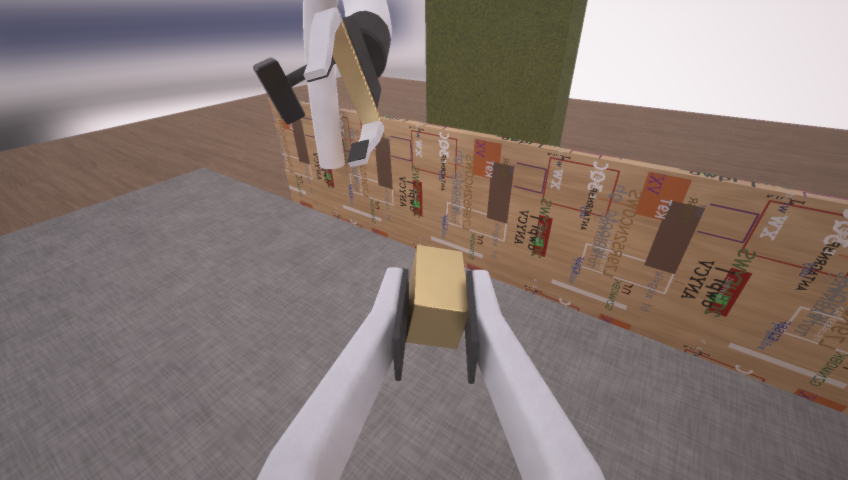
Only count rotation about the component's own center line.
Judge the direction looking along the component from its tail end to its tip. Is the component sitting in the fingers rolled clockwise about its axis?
yes
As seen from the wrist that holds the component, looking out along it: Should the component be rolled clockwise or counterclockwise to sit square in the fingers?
counterclockwise
